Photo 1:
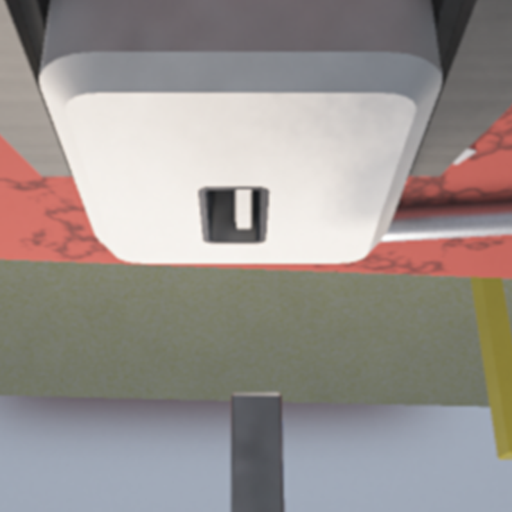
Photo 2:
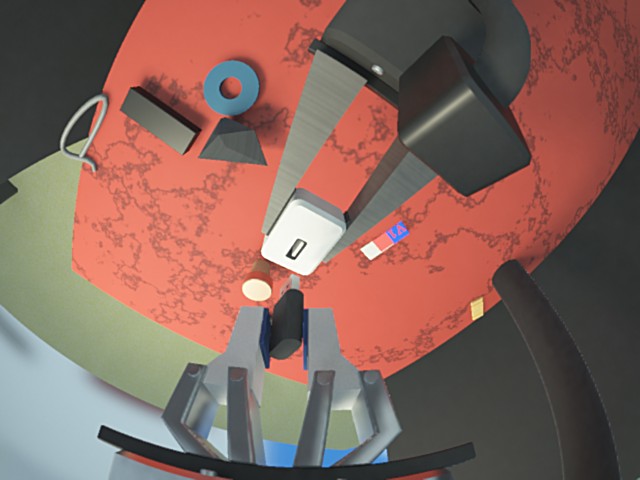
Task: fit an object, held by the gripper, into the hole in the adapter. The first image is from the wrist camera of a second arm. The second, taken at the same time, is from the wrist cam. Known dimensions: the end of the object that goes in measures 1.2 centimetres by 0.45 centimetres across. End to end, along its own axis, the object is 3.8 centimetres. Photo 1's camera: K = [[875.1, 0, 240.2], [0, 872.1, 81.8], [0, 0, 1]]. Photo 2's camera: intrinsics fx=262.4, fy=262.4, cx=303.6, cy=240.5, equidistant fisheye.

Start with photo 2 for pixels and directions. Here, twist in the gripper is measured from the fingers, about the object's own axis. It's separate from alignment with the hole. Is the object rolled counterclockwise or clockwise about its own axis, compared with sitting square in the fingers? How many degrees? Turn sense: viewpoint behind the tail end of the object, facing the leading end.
Clockwise, 31°
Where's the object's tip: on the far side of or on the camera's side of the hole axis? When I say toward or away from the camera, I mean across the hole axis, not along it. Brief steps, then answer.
Photo 2: leading end at x=289, y=282, hole at x=296, y=249
Photo 1: leading end at x=255, y=406, hole at x=234, y=217
Let g be the gap along the axis, d the offset away from photo 2's camera, and s the offset to the right in photo 2
s ≈ -2.0 mm
In photo 2 it looks 16.2 mm out along the axis: 0.6 g + 0.8 d + 0.01 s = 16.2
In photo 1 it looks 17.7 mm out along the axis: 0.92 g + 0.35 d - 0.18 s = 17.7
Solving: g = 15.6 mm, d = 8.6 mm
Final answer: Far side
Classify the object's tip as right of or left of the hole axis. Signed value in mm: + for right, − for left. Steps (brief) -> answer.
Leading end at x=289, y=282, hole at x=296, y=249
Gap along the axis ≈ 15.6 mm
Pushed straight in, it lands at x=291, y=262
Its miss has a component of 3.8 px left
Scale that way ≈ 1.92 px/mm
Offset = 3.8 / 1.92 = 2.0 mm
Final answer: -2.0
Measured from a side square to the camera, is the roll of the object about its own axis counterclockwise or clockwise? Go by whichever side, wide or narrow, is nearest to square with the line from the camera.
Clockwise
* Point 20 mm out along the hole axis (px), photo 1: x=233, y=439
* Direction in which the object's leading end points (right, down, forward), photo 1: [0.00, -0.85, 0.53]
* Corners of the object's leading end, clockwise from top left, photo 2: x=291, y=273, x=300, y=277, x=288, y=291, x=280, y=288
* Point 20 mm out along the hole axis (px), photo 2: x=294, y=276
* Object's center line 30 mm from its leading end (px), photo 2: x=286, y=333
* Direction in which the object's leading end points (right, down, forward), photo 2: [0.01, -0.57, 0.82]
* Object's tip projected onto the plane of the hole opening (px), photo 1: x=254, y=249
